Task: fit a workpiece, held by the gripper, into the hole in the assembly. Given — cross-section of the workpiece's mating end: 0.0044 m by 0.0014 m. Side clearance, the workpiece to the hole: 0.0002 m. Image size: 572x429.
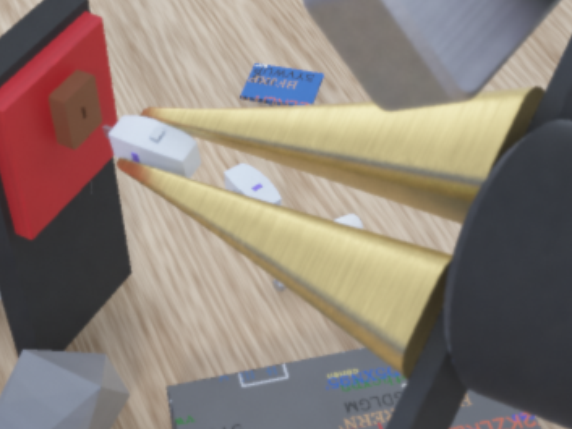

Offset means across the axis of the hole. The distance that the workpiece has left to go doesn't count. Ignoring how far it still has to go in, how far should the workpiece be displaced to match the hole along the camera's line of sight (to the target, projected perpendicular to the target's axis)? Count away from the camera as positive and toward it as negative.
+2.2 mm
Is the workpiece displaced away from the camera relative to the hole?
No
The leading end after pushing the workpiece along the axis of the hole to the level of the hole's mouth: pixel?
(77, 120)
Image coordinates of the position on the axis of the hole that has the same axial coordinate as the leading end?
(111, 123)
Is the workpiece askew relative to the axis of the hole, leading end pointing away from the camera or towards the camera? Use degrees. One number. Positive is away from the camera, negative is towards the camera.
1
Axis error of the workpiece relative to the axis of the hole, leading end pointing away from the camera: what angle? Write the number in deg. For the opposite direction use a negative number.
1
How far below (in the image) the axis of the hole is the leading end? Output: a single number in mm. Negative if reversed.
2.8
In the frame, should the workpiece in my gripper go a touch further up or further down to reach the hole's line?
up
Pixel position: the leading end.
(105, 130)
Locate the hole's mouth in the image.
(84, 112)
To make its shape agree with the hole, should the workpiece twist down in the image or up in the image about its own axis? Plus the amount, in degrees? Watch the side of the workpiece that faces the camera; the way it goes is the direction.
Unclear from this view: somewhere between 19° up and 30° down. A closer look or another angle would help.
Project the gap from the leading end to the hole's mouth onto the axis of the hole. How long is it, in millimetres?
10.2 mm
